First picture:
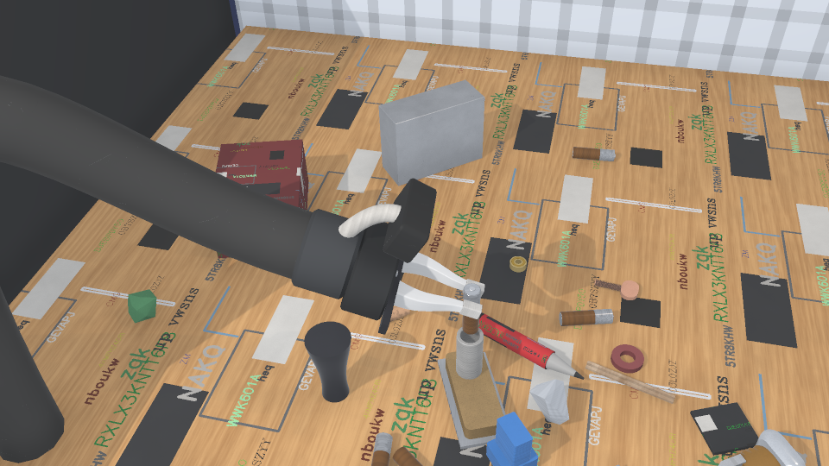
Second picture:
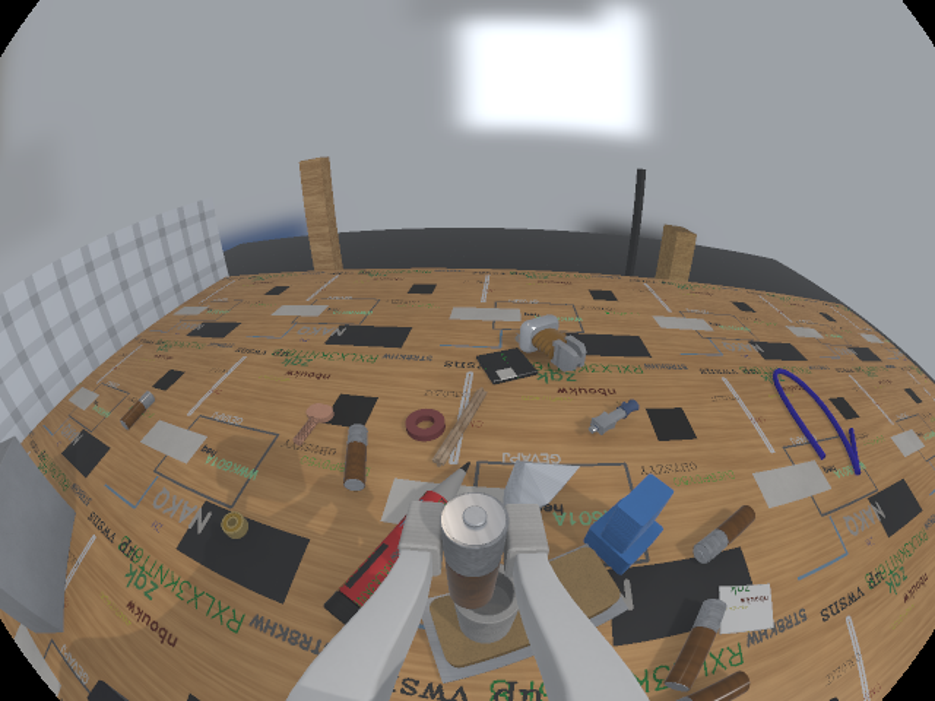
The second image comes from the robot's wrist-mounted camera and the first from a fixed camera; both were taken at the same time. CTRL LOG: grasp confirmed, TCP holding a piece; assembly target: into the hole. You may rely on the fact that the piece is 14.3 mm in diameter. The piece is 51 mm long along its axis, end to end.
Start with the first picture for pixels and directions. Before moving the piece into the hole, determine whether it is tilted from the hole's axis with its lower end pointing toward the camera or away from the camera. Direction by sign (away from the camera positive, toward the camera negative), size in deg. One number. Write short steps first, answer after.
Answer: If it were straight, the piece would be seen about 41° from end-on
It's seen about 39° from end-on
Its back end leans 41 - 39 = 2° toward the camera, so its lower end points away from the camera
Answer: 2
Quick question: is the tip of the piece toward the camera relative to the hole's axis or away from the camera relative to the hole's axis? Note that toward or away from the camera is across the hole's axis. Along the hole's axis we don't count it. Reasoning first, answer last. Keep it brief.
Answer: The first picture: lower end at [470, 328], hole at [470, 335]
The second picture: lower end at [471, 589], hole at [488, 591]
Let g be the gap along the axis, d the offset away from the first picture's camera, and s the offset to the right in the first picture
s ≈ 0.2 mm
In the first picture it looks 5.9 mm out along the axis: 0.65 g + 0.76 d = 5.9
In the second picture it looks -5.4 mm across the axis (right is positive): -0.99 d - 0.15 s = -5.4
Solving: g = 2.7 mm, d = 5.4 mm
Answer: Away
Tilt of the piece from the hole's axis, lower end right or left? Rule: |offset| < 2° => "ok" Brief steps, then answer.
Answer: Lower end at [470, 328]
50 mm back along its center line: [472, 289]
If it were straight, that would be at [472, 287]
The difference has a component of 0.1 px right
At about 1.22 px/mm, that's 0.1 / 1.22 = 0.1 mm
Its back end leans asin(0.1 / 50) = 0° that way
Answer: ok
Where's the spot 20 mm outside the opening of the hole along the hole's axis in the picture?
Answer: [470, 319]
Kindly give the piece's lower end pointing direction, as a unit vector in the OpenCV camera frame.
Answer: [0.03, 0.72, 0.69]
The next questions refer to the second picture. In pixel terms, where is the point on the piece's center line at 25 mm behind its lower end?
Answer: [472, 562]
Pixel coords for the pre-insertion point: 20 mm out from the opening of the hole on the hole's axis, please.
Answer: [489, 571]
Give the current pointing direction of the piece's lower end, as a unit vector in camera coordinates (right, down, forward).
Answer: [-0.01, 0.87, 0.50]
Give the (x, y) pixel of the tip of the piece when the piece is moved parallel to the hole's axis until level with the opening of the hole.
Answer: [471, 592]
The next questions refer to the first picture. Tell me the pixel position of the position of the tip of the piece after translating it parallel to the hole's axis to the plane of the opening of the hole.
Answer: [470, 330]
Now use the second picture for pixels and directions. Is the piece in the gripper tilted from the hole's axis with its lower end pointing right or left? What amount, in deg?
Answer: 2° left
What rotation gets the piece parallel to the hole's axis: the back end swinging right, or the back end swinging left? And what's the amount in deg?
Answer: 2° left
